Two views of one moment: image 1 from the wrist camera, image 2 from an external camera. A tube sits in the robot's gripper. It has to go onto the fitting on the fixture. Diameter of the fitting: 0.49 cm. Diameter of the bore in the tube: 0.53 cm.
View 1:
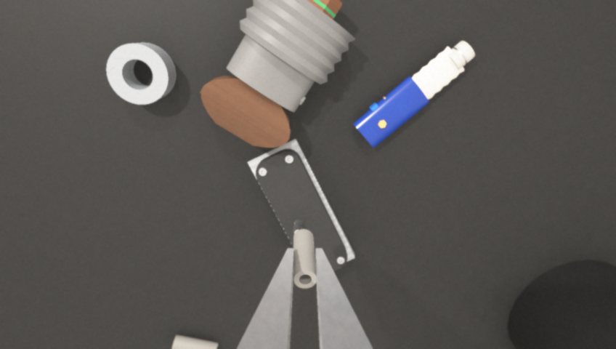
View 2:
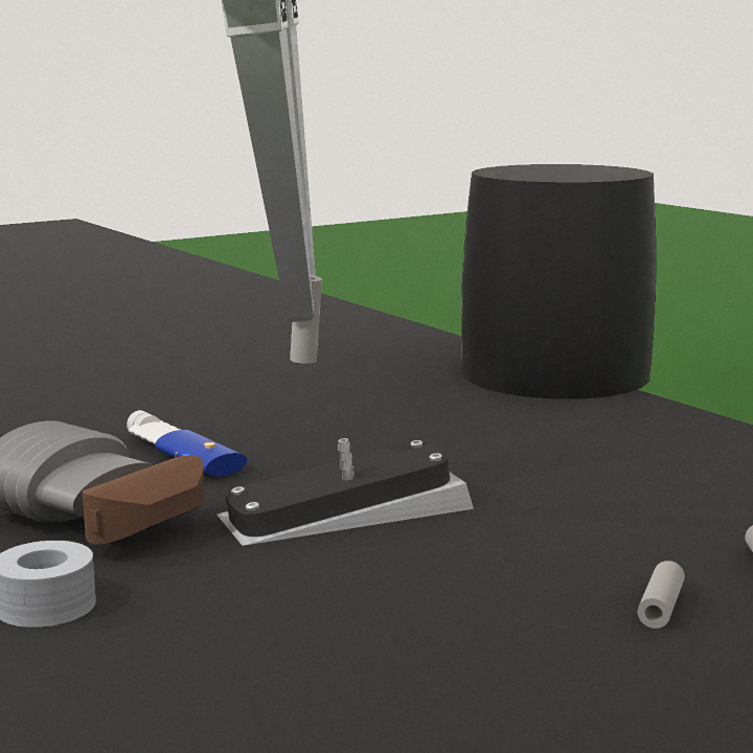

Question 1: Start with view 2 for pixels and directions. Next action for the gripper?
Swing the tube's back end 11.3 deg left, pivoting on its leading end. Shift the tube 10.4 mm right and 4.8 mm closer to the camera. Then guide it straight on.
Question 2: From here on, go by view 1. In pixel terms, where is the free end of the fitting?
[297, 232]
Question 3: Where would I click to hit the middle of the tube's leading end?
[303, 237]
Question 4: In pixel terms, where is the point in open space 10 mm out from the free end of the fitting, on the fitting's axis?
[297, 240]
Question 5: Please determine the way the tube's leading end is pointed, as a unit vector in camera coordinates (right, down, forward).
[-0.05, -0.43, 0.90]
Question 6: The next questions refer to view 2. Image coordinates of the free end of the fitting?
[343, 440]
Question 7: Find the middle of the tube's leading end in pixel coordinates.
[303, 360]
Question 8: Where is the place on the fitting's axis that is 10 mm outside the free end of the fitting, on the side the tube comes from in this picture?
[339, 414]
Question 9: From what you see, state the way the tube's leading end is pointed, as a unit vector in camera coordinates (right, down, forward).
[-0.08, 0.96, 0.28]
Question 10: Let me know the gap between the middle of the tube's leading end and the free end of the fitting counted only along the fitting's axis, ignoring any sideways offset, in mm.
30.5
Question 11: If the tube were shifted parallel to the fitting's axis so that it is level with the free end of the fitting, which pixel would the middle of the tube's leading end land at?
[314, 439]
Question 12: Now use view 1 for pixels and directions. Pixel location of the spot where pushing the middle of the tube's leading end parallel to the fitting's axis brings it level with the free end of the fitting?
[303, 214]
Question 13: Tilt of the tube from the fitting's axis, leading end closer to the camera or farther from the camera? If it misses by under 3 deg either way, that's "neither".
closer
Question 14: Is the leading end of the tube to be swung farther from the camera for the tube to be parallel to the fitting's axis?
yes
